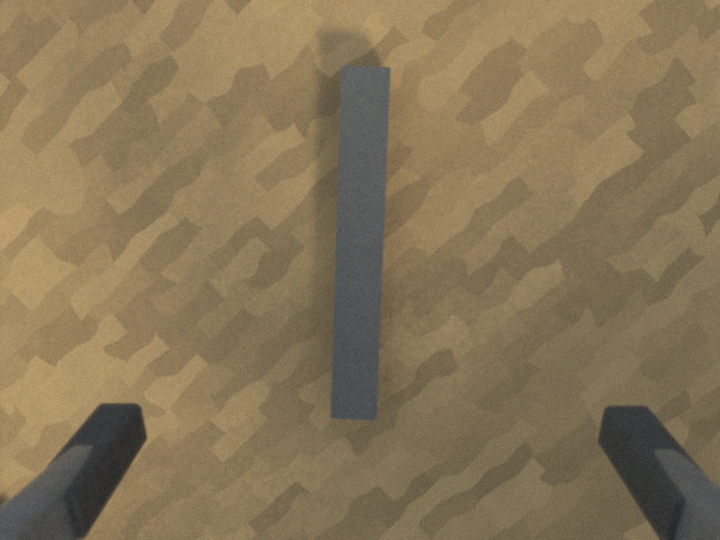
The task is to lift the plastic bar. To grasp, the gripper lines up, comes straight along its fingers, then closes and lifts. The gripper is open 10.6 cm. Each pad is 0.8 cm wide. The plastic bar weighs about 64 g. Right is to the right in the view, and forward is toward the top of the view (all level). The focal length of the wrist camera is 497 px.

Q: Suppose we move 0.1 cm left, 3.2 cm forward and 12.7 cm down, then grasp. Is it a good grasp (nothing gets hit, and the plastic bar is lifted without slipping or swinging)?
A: Yes.

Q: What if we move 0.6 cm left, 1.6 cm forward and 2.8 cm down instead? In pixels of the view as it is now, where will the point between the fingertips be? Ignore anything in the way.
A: (350, 329)

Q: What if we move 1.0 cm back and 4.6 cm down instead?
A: (370, 397)

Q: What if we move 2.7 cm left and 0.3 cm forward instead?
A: (254, 410)

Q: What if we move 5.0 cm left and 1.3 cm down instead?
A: (177, 401)

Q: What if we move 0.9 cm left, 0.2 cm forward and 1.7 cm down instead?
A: (338, 390)

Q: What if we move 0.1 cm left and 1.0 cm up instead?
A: (363, 441)
